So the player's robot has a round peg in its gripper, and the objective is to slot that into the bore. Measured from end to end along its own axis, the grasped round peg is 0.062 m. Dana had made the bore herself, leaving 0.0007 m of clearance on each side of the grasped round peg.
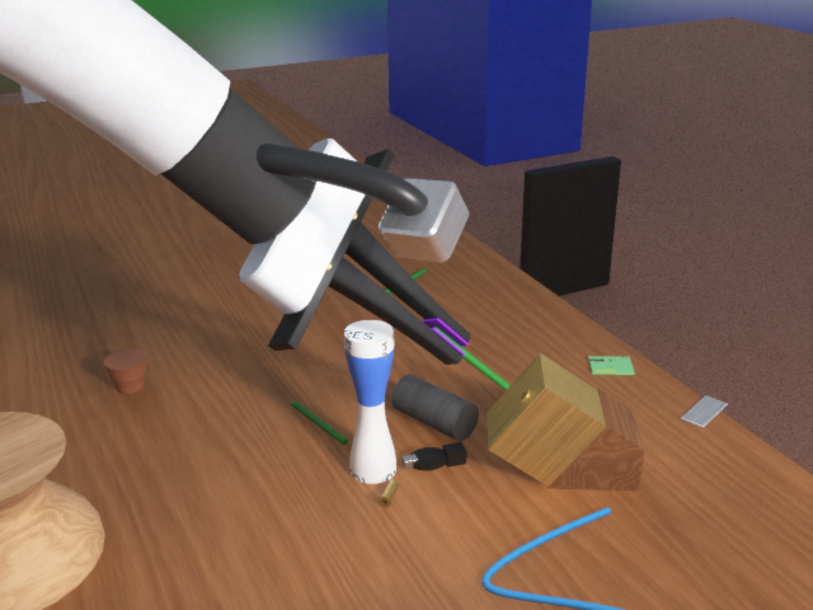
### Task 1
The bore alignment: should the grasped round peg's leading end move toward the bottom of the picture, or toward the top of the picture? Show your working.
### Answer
Tip at (506, 387), bore at (523, 395)
Gap along the axis ≈ 11.2 mm
Pushed straight in, it lands at (521, 396)
Its miss has a component of 2.5 px toward the bottom of the picture
Scale that way ≈ 1.62 px/mm
Offset = 2.5 / 1.62 = 1.5 mm
So: up

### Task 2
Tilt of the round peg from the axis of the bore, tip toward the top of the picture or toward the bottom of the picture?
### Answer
down
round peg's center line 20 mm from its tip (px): (483, 369)
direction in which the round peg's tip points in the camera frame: [0.74, 0.58, 0.35]
